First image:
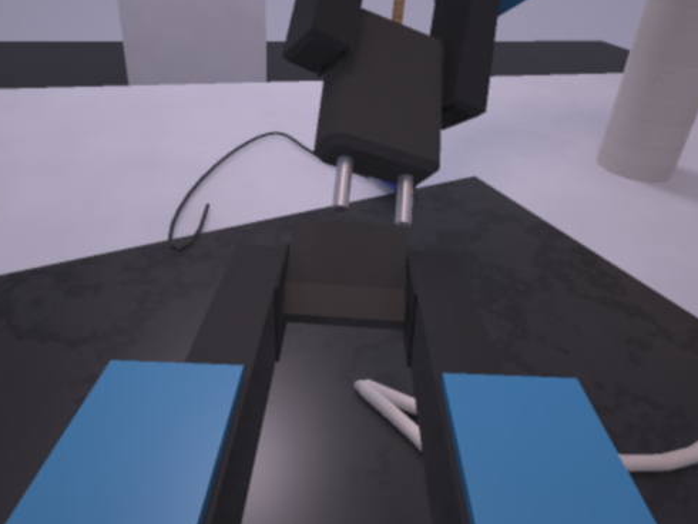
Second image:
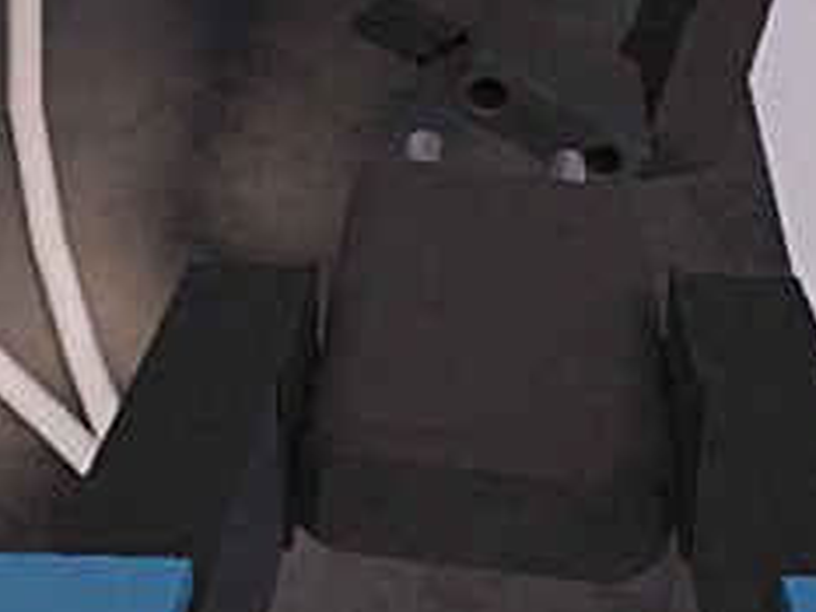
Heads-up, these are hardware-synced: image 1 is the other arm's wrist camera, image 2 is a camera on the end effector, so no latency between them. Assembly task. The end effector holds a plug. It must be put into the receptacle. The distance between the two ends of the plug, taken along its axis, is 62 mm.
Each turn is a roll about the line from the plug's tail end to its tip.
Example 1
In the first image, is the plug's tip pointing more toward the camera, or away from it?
toward
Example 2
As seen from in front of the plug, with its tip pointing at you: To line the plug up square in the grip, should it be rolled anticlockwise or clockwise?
clockwise
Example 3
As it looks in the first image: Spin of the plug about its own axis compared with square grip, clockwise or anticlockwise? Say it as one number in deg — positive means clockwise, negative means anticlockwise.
-7
